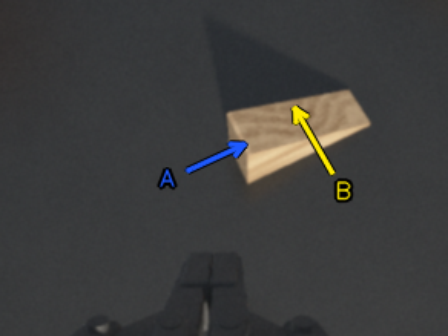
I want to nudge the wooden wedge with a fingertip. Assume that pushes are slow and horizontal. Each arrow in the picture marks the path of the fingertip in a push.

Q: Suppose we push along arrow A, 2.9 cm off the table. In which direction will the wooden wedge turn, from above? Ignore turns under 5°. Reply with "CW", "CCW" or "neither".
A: neither
